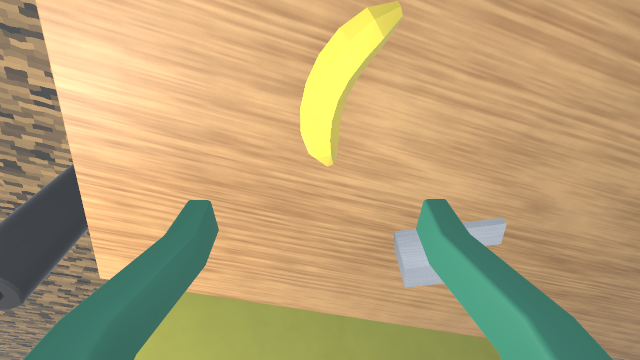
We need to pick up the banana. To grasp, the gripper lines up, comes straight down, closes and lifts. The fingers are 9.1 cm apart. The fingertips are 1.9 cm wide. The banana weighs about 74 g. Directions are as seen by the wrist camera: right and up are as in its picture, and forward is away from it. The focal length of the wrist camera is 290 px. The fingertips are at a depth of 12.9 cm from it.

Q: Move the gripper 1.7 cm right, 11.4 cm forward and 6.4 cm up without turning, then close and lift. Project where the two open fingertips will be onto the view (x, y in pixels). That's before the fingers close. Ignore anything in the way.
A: (285, 123) and (393, 122)

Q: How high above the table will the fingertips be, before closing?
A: 0.9 cm

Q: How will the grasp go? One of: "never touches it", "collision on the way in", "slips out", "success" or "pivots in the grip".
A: success

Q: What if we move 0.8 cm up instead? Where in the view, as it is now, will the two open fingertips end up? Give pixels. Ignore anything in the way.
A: (214, 198) and (418, 197)

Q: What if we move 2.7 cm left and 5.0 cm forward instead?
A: (201, 206) and (348, 205)

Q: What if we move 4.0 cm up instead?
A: (215, 125) and (419, 124)

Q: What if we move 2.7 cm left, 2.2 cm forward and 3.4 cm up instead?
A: (179, 146) and (353, 145)

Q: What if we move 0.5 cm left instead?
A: (203, 215) and (407, 214)

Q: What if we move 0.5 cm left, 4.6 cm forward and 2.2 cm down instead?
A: (234, 243) and (385, 242)

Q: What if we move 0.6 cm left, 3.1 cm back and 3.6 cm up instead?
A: (162, 119) and (432, 119)
